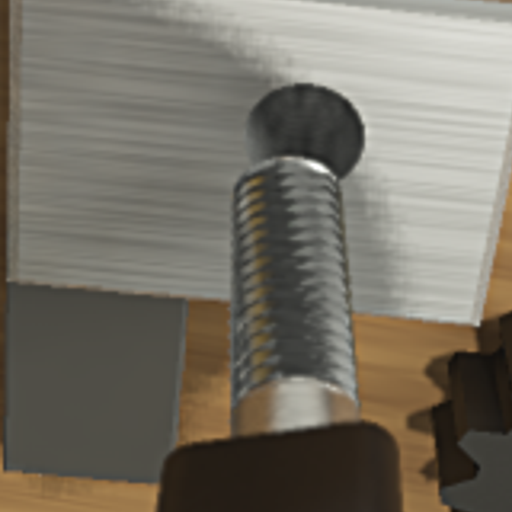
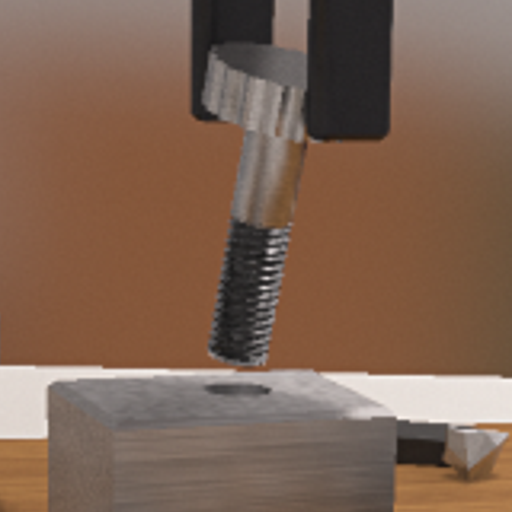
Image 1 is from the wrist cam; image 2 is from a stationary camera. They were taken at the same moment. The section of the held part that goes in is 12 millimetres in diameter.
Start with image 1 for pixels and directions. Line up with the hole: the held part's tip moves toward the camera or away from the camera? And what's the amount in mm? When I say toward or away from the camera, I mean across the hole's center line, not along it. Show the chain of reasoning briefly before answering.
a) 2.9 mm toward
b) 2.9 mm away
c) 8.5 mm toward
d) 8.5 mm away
Image 1: tip at (286, 195), hole at (304, 138)
Image 2: tip at (236, 355), hole at (237, 389)
Let g be the gap along the axis, d the offset away from image 1's camera, and s the offset to the right in image 1
s ≈ -1.7 mm
In image 1 it looks 6.1 mm out along the axis: 0.47 g + 0.88 d + 0.01 s = 6.1
In image 2 it looks 6.7 mm out along the axis: 0.98 g - 0.18 d + 0.09 s = 6.7
Solving: g = 7.5 mm, d = 2.9 mm
Answer: a
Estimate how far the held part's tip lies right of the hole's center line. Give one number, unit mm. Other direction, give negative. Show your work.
Tip at (286, 195), hole at (304, 138)
Gap along the axis ≈ 7.5 mm
Pushed straight in, it lands at (288, 161)
Its miss has a component of 15.7 px left
Scale that way ≈ 9.1 px/mm
Offset = 15.7 / 9.1 = 1.7 mm
Answer: -1.7
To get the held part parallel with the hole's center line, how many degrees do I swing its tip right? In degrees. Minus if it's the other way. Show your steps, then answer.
Tip at (286, 195)
20 mm back along its center line: (292, 342)
If it were straight, that would be at (281, 305)
The difference has a component of 11.8 px right
At about 10.71 px/mm, that's 11.8 / 10.71 = 1.1 mm
Its rear end leans asin(1.1 / 20) = 3° that way, so its tip points left
Answer: +3
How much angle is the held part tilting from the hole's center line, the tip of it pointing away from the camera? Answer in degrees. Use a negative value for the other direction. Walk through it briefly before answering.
Tip at (286, 195)
20 mm back along its center line: (292, 342)
If it were straight, that would be at (281, 305)
The difference has a component of 41.1 px away from the camera
At about 8.78 px/mm, that's 41.1 / 8.78 = 4.7 mm
Its rear end leans asin(4.7 / 20) = 14° that way, so its tip points toward the camera
Answer: -14
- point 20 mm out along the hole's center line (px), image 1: (302, 235)
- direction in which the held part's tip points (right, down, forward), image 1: [-0.05, -0.66, 0.75]
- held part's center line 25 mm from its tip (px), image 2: (258, 236)
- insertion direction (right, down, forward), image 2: [-0.07, 0.96, 0.27]
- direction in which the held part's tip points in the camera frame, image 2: [-0.26, 0.88, 0.40]
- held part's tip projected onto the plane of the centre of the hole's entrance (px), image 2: (236, 392)
